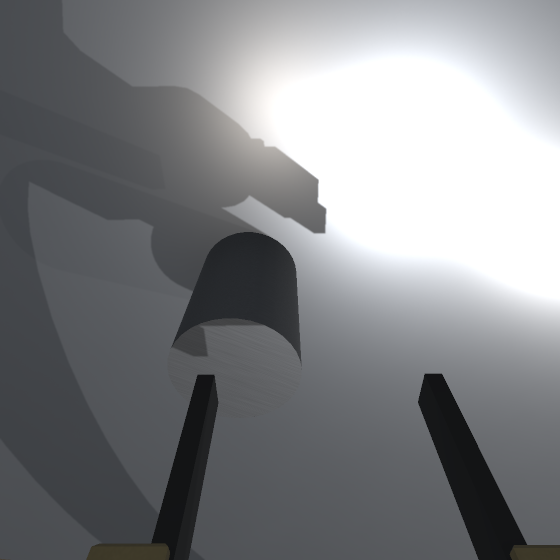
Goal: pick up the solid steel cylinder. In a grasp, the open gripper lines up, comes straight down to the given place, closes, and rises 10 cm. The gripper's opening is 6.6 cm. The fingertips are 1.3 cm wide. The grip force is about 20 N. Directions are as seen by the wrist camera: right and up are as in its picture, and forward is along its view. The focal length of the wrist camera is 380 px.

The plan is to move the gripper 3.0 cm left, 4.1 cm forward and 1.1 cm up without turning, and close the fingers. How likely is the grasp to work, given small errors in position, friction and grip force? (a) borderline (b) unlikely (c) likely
c
